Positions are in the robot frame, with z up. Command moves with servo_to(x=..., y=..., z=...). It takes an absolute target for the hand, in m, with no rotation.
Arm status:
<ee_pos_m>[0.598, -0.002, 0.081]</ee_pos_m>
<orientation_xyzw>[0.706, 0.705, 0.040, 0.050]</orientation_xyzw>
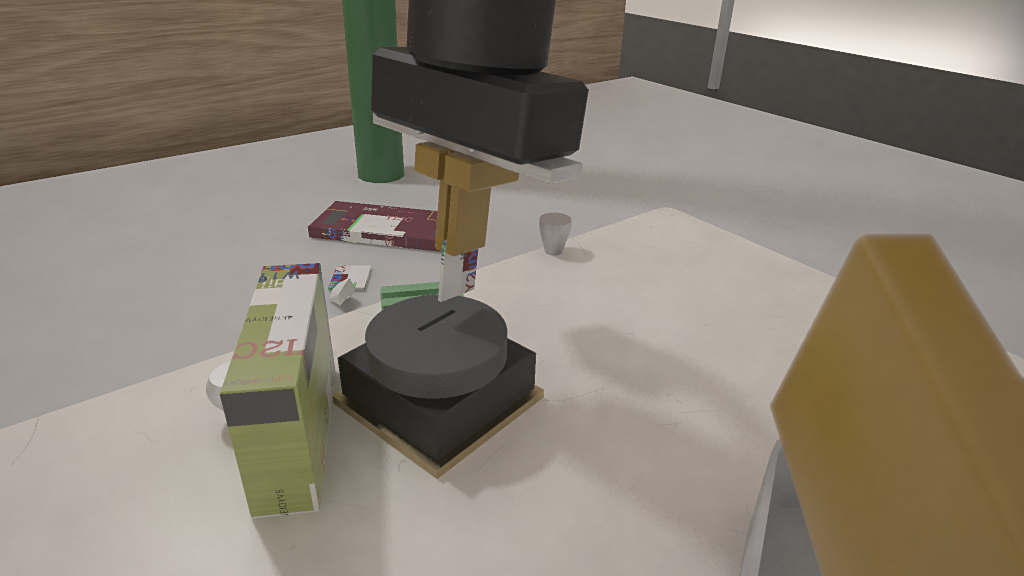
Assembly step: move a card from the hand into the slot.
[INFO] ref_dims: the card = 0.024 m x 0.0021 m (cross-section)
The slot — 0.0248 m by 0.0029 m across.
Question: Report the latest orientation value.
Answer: [0.706, 0.705, 0.040, 0.050]

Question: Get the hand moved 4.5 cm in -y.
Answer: servo_to(x=0.598, y=-0.047, z=0.081)

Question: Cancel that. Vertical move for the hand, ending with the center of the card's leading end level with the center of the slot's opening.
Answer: servo_to(x=0.598, y=-0.002, z=0.070)
